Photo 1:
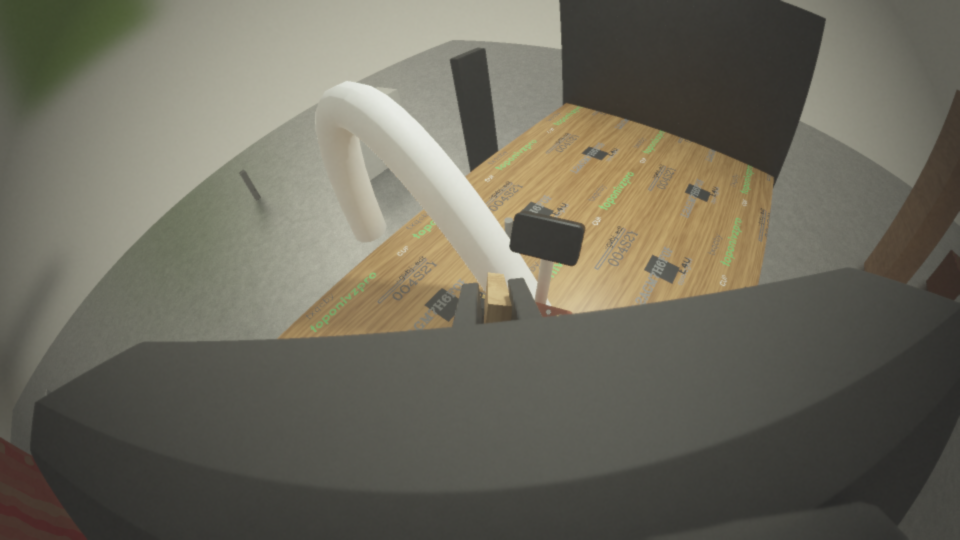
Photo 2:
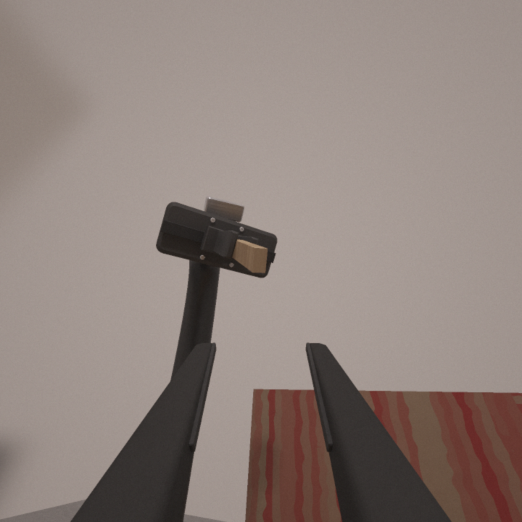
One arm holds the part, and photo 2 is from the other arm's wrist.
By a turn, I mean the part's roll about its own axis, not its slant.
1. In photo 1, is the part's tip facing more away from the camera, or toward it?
away
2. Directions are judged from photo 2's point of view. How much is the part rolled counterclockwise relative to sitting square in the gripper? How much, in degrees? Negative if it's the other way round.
12
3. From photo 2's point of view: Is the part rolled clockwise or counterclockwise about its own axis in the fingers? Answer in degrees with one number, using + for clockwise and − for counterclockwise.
-12
